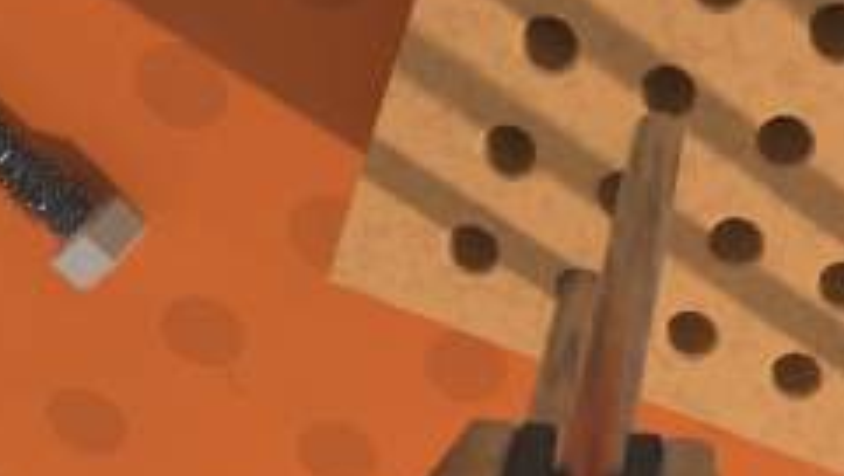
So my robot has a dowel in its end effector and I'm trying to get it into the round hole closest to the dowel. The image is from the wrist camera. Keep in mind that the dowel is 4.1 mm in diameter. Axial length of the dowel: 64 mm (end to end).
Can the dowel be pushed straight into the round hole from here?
Yes. It's lined up and straight, so guide it straight in.
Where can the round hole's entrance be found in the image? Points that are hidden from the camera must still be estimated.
(667, 94)
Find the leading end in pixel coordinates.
(657, 137)
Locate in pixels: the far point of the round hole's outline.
(662, 120)
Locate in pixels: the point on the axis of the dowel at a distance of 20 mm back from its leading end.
(632, 266)
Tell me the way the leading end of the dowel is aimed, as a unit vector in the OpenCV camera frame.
[0.07, -0.62, 0.78]
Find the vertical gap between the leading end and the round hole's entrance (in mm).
7.6 mm
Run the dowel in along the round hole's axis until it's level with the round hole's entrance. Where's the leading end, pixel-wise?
(666, 95)
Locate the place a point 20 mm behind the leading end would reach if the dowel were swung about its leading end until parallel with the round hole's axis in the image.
(630, 266)
